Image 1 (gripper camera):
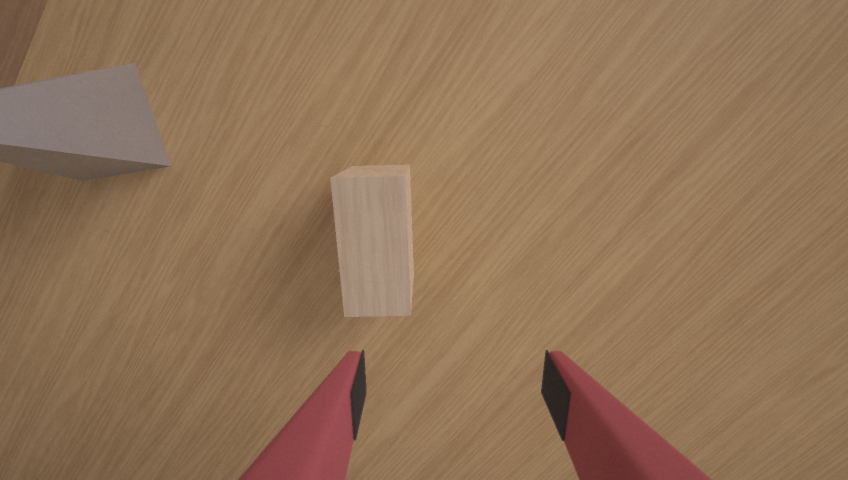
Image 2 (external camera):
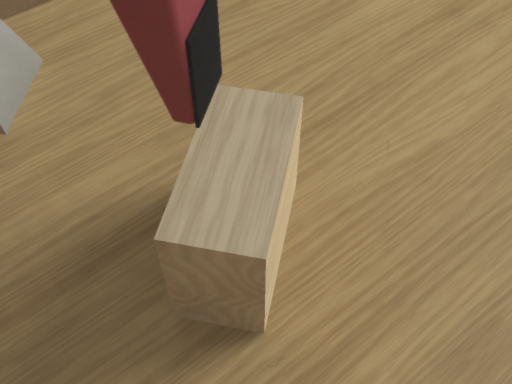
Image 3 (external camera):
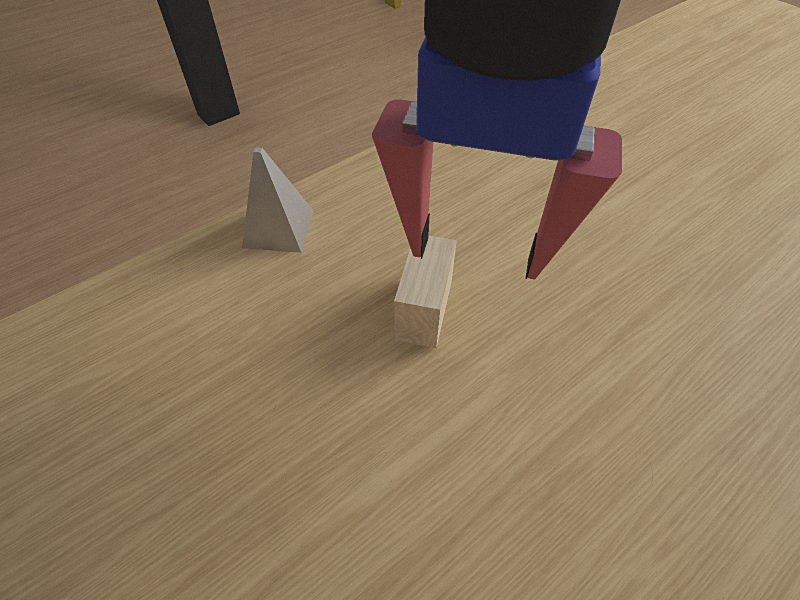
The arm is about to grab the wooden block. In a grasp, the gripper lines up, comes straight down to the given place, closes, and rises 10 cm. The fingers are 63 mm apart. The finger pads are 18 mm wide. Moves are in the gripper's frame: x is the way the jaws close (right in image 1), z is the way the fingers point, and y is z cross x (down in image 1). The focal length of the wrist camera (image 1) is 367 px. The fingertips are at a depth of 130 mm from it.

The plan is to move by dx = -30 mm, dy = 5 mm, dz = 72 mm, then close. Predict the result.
It's held firmly, and lifts cleanly.

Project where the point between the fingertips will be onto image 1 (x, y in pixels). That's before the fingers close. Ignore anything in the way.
(388, 295)

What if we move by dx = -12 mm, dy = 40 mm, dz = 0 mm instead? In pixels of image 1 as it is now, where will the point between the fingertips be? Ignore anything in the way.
(420, 459)

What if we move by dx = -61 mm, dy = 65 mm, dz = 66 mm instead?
(338, 394)

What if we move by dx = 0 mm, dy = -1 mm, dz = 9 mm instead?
(452, 355)

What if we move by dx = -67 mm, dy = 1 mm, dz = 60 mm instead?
(315, 299)
